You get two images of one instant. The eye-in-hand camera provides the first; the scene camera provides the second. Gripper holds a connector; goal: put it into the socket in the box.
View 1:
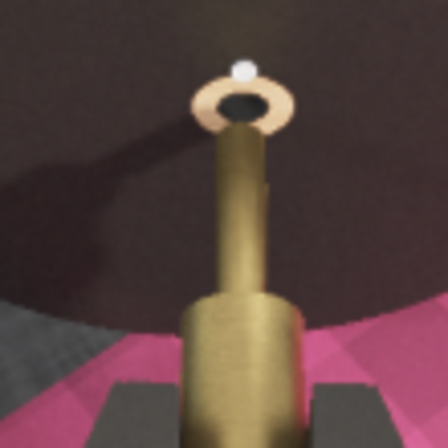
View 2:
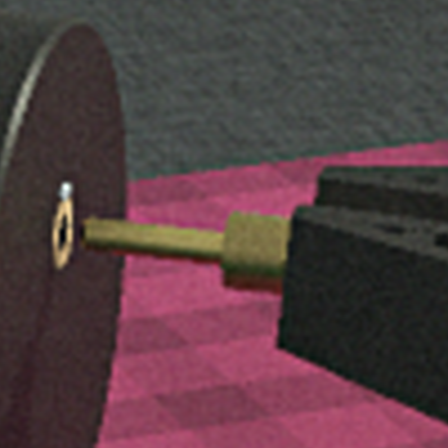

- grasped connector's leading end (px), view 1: [240, 131]
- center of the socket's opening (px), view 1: [243, 107]
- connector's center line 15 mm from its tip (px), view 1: [241, 288]
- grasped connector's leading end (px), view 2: [83, 233]
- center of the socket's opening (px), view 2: [63, 232]
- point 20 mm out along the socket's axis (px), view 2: [225, 250]
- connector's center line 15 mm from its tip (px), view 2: [205, 247]
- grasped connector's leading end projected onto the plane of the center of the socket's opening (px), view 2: [62, 231]
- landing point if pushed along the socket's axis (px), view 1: [240, 106]
